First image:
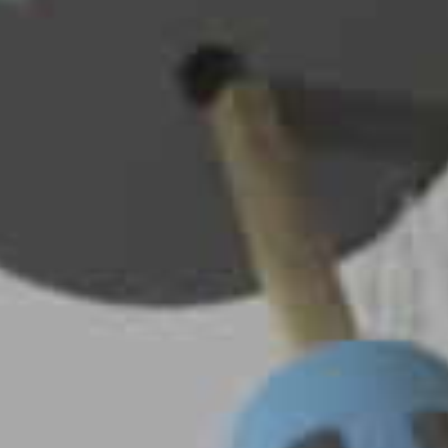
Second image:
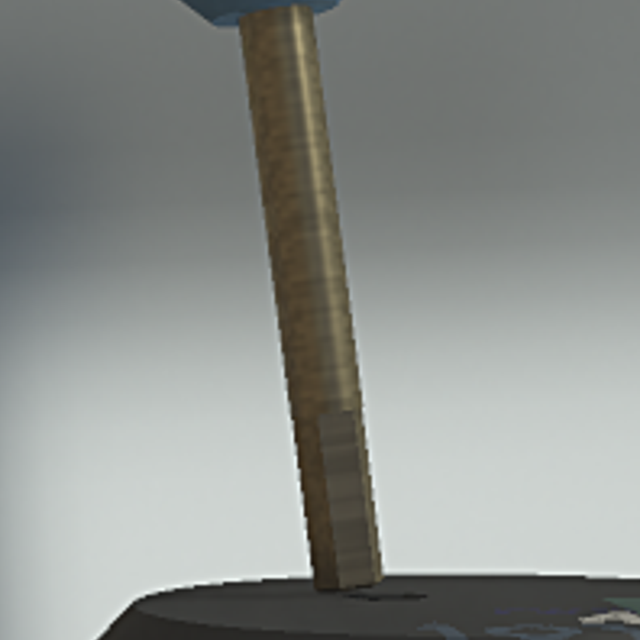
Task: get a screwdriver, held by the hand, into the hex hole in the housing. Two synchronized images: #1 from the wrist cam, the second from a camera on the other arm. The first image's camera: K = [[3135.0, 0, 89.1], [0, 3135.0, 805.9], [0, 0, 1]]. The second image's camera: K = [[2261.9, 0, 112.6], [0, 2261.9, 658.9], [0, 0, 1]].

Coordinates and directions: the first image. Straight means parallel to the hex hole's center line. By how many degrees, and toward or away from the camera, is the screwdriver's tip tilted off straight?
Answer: 2 degrees, toward the camera.
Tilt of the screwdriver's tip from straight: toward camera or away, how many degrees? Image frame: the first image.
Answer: Toward, 2°
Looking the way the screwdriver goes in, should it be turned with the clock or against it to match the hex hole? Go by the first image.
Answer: With it
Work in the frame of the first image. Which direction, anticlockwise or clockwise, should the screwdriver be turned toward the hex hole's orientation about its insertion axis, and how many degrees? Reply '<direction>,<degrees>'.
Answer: clockwise,9
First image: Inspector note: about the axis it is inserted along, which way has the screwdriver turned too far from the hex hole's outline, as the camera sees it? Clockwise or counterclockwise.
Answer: counterclockwise
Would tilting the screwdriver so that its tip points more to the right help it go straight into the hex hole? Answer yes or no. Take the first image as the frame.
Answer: yes
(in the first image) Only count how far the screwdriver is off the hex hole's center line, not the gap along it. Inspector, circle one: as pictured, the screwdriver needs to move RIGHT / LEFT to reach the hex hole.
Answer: Left
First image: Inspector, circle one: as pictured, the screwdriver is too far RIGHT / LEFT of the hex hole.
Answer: Right
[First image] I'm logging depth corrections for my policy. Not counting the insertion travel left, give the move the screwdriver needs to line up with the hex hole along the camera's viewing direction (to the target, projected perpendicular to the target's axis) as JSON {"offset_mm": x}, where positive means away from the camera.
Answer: {"offset_mm": -1.8}
